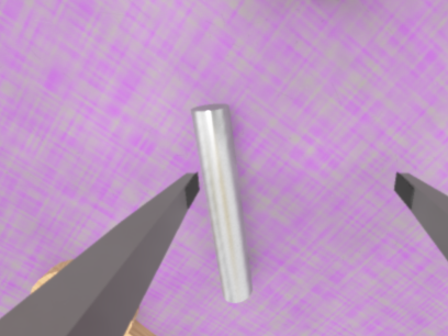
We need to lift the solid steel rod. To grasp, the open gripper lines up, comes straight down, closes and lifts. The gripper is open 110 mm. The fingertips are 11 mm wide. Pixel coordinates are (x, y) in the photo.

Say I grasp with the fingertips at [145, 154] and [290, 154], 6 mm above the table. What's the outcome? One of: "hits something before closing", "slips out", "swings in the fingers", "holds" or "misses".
swings in the fingers
